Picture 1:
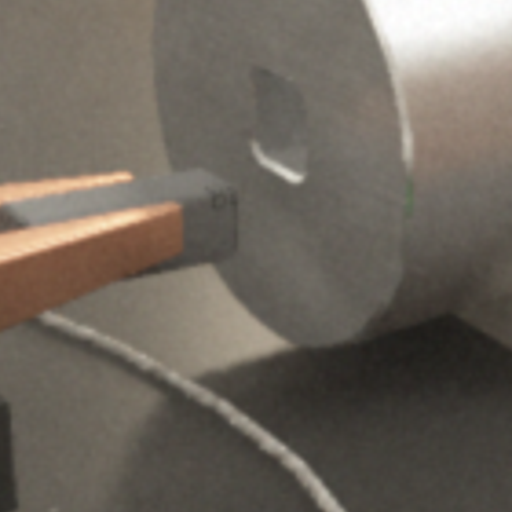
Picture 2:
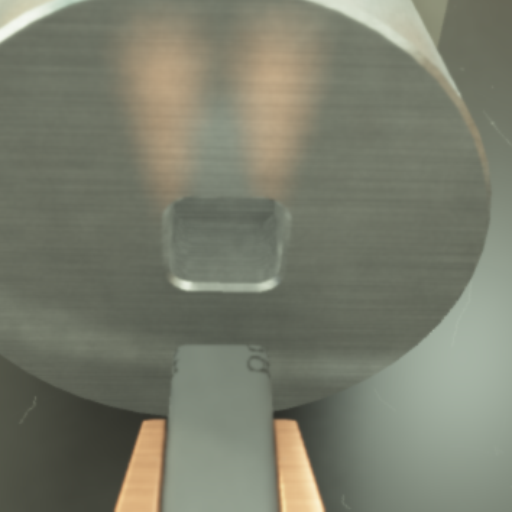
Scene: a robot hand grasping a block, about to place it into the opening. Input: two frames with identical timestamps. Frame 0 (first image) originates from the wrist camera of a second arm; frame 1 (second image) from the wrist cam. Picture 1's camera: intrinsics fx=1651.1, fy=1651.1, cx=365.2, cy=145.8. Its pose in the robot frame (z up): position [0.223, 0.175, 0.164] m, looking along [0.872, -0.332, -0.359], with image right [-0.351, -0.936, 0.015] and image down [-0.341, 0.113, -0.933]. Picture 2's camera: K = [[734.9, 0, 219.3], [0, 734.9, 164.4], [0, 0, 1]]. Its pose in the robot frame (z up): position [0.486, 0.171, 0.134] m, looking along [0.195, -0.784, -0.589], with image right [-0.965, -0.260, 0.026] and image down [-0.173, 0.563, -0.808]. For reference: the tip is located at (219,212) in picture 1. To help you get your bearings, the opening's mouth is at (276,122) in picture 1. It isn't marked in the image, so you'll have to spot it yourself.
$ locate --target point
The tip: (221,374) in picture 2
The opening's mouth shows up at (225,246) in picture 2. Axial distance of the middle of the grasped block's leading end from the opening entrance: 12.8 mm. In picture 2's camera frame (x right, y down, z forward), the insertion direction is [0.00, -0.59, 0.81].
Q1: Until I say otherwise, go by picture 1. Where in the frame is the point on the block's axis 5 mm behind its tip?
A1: (197,217)
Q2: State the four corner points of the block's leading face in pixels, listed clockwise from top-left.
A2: (203,170), (238,190), (236,256), (202,233)
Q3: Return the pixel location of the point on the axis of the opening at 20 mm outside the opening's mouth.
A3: (185,143)
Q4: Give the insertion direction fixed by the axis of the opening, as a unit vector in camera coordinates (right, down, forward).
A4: [0.81, -0.20, 0.55]
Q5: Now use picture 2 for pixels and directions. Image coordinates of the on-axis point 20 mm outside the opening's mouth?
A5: (226,344)
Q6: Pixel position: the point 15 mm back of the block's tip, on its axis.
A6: (220,456)
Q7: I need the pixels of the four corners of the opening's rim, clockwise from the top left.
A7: (167,200), (287,202), (278,288), (169,286)
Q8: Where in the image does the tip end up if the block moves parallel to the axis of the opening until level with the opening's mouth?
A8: (221,313)
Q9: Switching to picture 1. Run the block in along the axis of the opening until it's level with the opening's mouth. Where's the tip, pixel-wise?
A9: (276,198)
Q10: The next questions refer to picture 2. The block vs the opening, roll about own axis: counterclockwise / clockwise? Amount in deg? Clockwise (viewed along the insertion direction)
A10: Counterclockwise, 1.5°
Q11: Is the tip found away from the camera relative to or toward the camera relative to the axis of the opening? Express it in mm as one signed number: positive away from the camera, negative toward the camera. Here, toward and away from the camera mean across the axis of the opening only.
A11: 15.8
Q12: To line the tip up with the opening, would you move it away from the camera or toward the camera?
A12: Toward
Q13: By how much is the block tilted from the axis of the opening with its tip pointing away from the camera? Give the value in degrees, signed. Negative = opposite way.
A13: 3.4
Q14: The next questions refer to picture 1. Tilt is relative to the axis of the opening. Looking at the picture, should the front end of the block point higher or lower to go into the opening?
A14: higher
